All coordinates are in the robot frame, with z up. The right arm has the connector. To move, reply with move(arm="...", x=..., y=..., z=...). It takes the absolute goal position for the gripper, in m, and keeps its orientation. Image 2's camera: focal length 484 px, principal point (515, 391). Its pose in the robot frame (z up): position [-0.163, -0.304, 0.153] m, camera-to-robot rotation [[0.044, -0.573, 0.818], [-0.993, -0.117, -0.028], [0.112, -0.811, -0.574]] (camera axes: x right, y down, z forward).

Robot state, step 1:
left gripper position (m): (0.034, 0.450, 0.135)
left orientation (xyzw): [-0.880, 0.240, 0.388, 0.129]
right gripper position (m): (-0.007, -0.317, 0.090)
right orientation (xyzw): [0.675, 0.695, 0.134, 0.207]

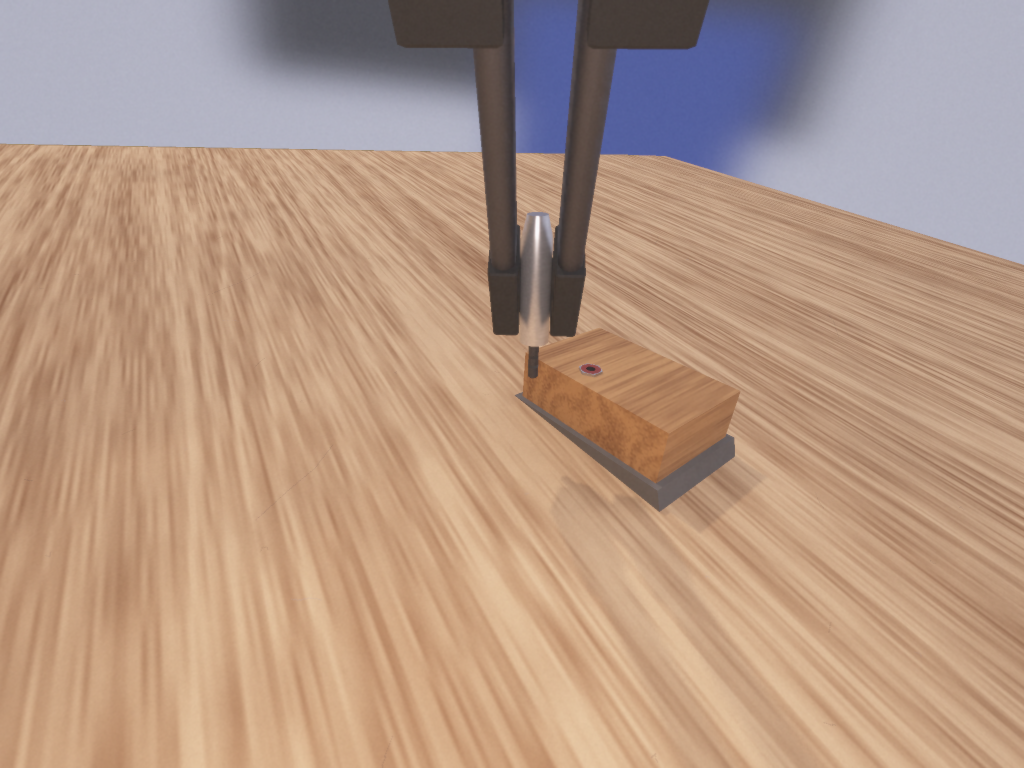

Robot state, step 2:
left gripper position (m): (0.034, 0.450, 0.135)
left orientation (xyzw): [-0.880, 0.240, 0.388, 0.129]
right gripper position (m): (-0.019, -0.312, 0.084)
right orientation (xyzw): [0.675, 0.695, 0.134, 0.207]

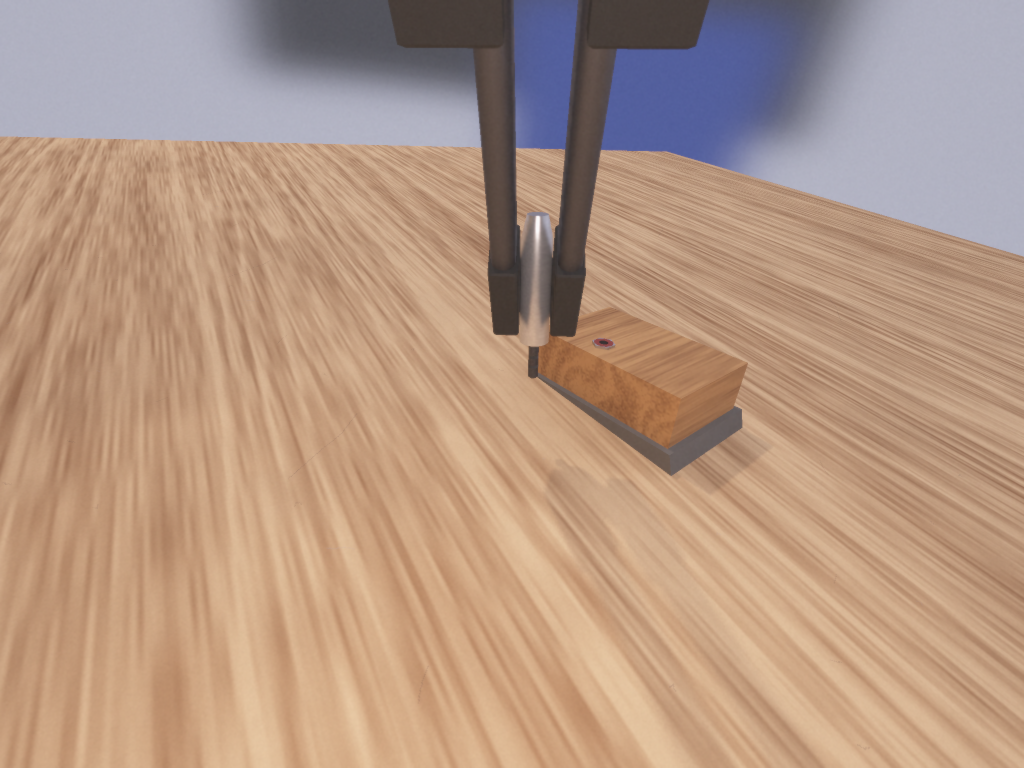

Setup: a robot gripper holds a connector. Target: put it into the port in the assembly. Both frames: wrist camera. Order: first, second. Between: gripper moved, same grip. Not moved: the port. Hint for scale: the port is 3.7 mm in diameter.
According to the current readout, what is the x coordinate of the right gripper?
-0.019 m
